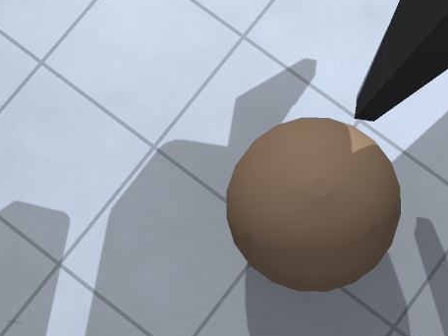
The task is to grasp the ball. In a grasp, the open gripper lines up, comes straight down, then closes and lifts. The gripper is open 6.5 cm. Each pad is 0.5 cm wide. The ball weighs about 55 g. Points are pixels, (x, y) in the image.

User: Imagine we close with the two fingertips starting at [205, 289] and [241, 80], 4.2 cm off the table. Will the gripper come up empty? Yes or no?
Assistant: Yes
